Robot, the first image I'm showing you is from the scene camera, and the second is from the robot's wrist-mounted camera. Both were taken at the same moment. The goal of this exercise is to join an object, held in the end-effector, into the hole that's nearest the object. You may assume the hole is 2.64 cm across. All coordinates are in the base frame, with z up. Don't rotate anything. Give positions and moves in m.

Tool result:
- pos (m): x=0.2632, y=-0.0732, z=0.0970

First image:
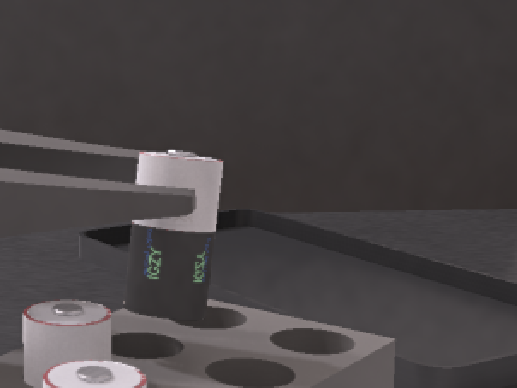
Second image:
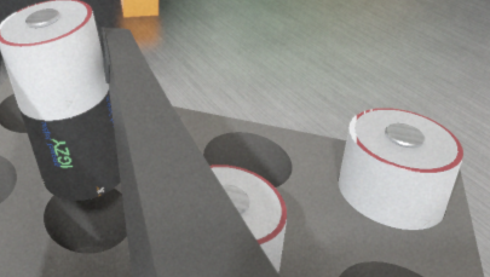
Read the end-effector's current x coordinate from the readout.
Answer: 0.2632

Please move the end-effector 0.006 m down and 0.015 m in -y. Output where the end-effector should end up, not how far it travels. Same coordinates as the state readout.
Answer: x=0.2632, y=-0.0882, z=0.0910

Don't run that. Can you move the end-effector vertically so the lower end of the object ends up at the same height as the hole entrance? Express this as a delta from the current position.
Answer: x=0.0000, y=0.0000, z=-0.0115
